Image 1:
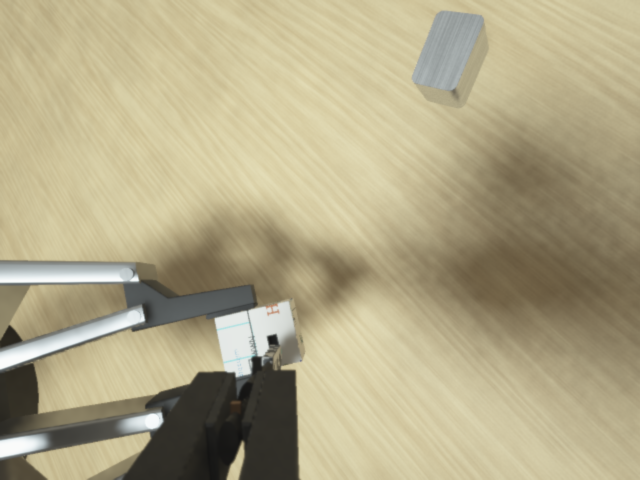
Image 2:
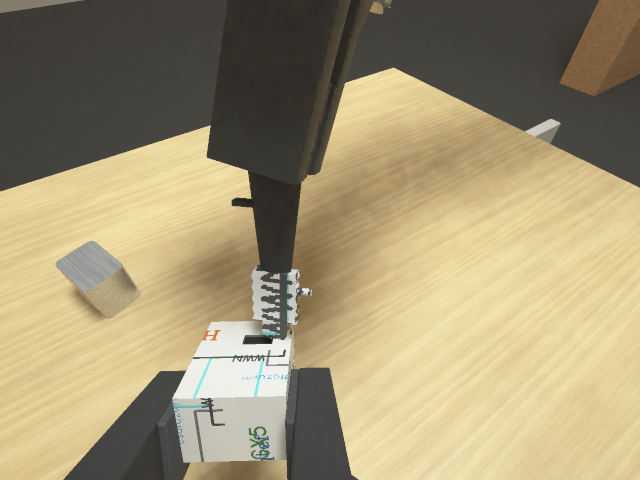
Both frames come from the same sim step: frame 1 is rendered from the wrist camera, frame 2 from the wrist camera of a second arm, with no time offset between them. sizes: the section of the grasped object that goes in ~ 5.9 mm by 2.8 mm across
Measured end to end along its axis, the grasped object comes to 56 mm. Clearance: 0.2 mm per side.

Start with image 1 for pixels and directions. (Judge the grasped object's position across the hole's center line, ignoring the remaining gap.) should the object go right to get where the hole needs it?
no
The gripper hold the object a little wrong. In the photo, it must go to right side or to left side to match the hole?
Left side
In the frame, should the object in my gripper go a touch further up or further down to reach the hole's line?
up
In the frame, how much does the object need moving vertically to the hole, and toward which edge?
4.0 mm, toward the top edge
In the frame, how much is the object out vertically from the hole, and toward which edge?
4.0 mm, toward the bottom edge
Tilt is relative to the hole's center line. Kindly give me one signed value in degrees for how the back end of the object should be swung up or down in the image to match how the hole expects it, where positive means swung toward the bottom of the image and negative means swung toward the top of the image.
-3.1°
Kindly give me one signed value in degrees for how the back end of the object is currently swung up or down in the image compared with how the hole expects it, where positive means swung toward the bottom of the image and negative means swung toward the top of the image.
+3.1°
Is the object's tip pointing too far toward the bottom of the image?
No
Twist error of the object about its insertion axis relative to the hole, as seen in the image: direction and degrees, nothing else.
clockwise 12.1°
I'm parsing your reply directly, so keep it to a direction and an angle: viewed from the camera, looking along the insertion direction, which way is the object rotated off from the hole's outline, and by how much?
clockwise 12.1°
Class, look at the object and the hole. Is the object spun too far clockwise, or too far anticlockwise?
clockwise
